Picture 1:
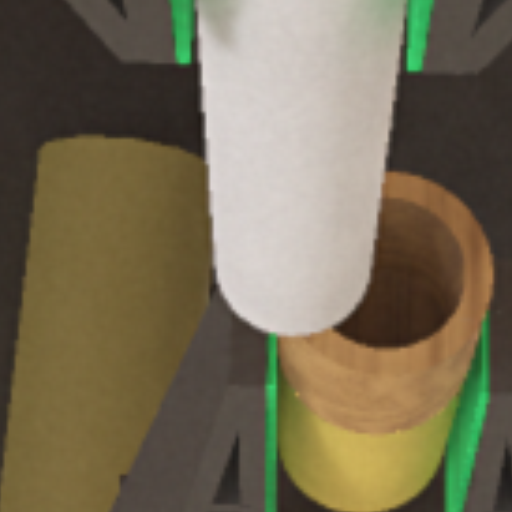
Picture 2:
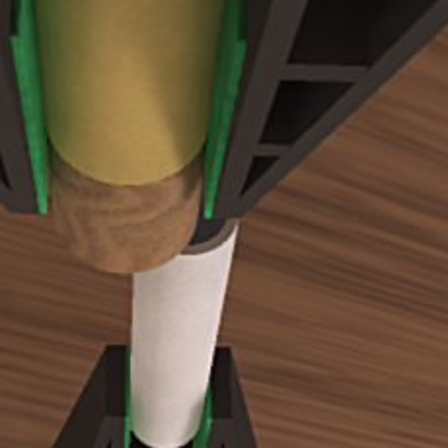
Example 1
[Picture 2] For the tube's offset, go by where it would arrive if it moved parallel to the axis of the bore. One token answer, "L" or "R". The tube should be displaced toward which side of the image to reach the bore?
L
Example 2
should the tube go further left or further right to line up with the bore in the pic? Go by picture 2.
further left
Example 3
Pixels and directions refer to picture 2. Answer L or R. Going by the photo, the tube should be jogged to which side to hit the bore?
L
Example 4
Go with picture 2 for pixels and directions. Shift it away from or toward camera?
Toward
